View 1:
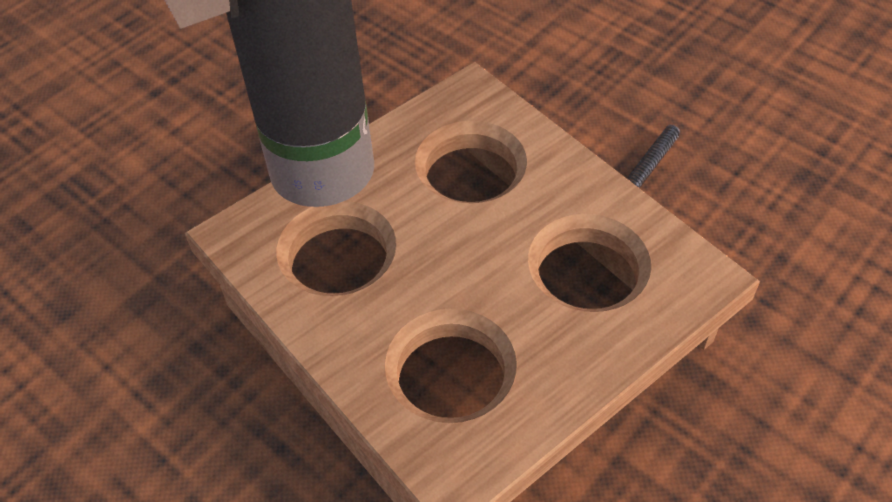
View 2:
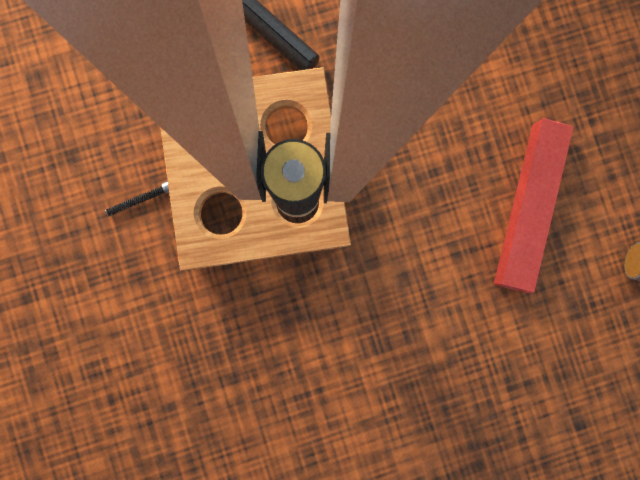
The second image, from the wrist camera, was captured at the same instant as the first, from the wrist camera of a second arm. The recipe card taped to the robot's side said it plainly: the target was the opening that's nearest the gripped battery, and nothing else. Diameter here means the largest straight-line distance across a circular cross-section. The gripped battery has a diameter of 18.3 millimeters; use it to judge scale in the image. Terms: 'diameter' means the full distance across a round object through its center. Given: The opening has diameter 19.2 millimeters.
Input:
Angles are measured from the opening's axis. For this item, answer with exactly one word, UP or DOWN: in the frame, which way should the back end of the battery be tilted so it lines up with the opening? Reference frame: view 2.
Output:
UP
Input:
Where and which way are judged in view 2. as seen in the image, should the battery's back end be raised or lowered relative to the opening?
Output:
it should be raised.
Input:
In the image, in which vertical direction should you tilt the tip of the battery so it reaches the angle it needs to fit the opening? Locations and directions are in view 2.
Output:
Down
